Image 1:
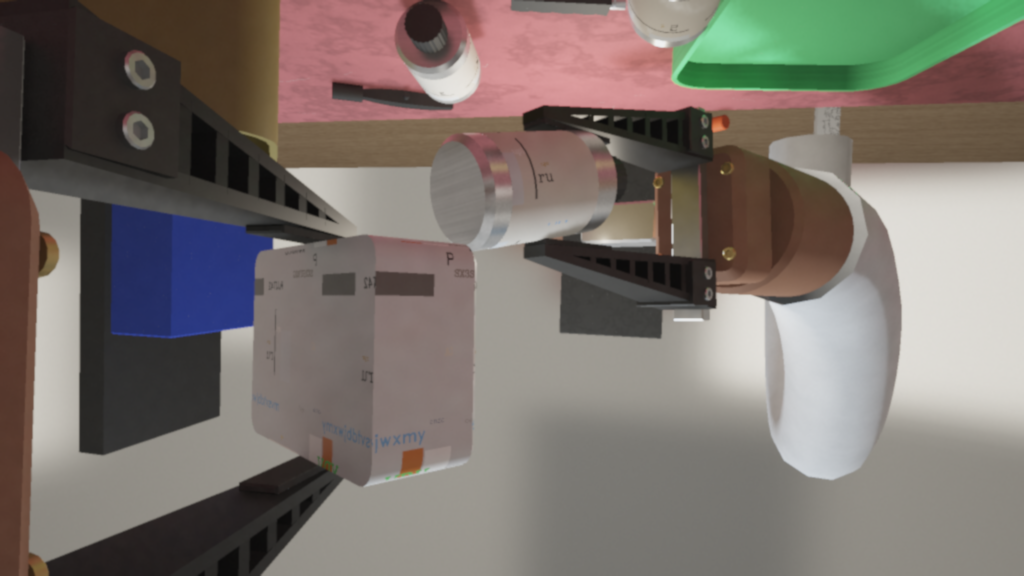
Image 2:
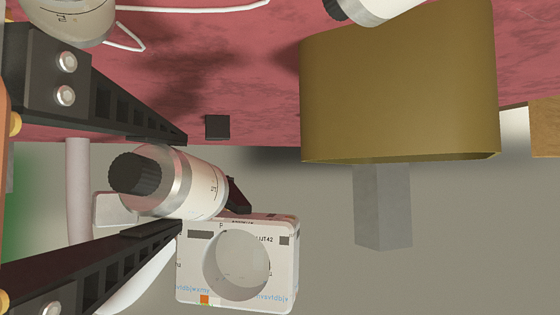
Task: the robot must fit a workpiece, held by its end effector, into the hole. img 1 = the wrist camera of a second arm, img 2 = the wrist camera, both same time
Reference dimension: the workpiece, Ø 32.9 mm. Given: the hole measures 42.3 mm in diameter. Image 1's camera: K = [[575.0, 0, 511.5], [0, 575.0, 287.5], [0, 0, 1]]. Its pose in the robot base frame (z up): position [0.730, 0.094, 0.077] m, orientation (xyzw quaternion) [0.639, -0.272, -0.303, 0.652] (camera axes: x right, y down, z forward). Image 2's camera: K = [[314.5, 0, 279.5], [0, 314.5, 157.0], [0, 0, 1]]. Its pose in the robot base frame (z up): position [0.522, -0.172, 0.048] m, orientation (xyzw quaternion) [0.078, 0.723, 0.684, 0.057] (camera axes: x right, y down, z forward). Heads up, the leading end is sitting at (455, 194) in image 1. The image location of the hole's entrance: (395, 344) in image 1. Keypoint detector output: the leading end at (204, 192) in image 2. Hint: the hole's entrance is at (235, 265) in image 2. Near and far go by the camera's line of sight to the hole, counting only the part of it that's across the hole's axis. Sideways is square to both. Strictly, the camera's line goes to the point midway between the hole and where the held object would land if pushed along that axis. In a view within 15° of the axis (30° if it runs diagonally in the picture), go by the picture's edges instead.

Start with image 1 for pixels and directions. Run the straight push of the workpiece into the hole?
Not yet. Tilt the workpiece's back end 12 deg toward the bottom of the picture and 5 deg to the far side, pivoting on its leading end. Shift the workpiece 43.6 mm toward the bottom of the picture and 14.4 mm to the far side. Then guide it straight in.
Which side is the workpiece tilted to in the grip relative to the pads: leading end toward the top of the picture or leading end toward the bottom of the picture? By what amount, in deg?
Down, 12 deg
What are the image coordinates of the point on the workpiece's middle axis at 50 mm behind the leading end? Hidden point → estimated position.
(584, 181)
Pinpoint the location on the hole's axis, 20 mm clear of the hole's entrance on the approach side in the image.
(451, 342)
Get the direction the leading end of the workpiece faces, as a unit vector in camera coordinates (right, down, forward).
[-0.79, 0.18, -0.58]
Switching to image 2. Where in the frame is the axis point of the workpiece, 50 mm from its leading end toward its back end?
(145, 177)
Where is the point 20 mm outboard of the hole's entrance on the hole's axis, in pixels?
(222, 276)
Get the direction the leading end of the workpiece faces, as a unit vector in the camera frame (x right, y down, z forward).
[0.28, 0.23, 0.93]
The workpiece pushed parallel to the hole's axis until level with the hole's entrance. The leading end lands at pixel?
(210, 191)
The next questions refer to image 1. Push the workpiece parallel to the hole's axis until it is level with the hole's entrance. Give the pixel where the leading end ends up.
(431, 190)
